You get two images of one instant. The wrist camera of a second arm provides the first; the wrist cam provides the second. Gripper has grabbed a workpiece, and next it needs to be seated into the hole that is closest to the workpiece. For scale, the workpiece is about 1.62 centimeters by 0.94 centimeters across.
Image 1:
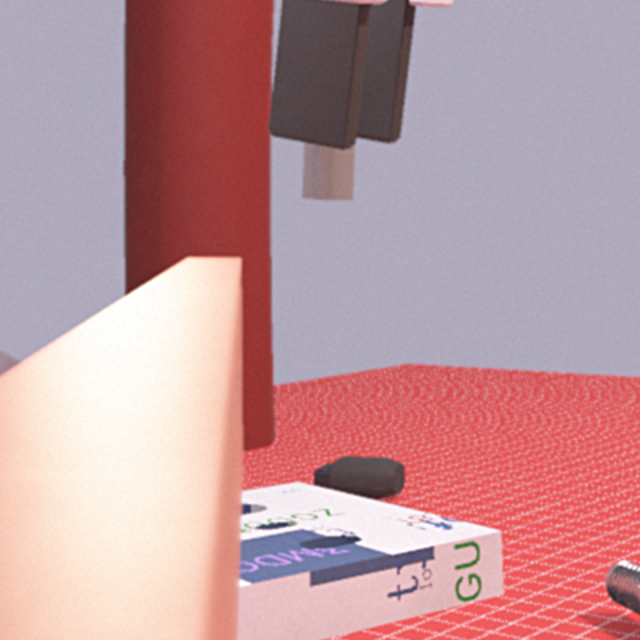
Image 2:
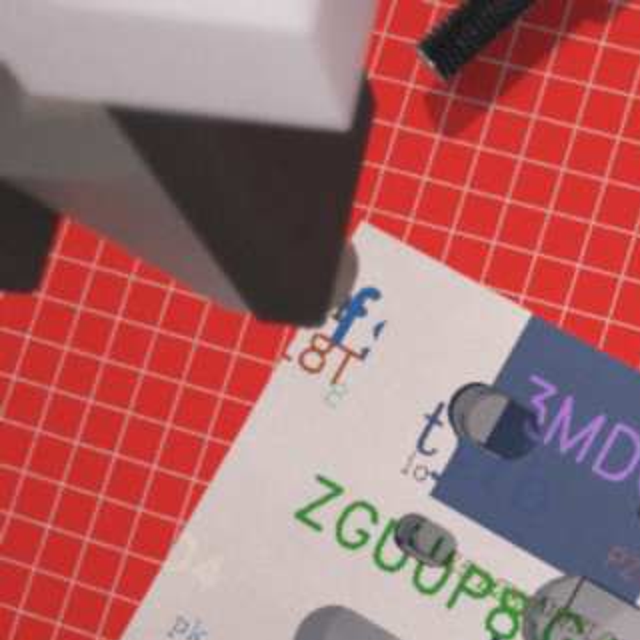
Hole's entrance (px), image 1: [330, 541]
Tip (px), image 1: [327, 199]
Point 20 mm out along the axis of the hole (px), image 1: [327, 458]
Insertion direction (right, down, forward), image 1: [0.03, 1.00, -0.06]
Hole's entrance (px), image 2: [492, 420]
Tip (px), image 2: [279, 267]
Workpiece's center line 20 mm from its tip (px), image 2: [159, 182]
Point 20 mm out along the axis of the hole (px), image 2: [460, 401]
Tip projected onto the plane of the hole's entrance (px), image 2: [491, 406]
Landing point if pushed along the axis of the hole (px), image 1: [340, 542]
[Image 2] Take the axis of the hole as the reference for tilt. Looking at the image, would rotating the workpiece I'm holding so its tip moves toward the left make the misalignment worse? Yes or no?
No
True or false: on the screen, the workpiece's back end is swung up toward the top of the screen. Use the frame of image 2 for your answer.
True
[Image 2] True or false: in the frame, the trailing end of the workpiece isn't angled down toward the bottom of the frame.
True
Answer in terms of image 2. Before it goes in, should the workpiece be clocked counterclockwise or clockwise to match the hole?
clockwise
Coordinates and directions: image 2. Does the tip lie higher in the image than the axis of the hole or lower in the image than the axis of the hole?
Higher
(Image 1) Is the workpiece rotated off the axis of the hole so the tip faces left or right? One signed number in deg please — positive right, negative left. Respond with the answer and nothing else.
-4
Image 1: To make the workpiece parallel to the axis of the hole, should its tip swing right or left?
Right
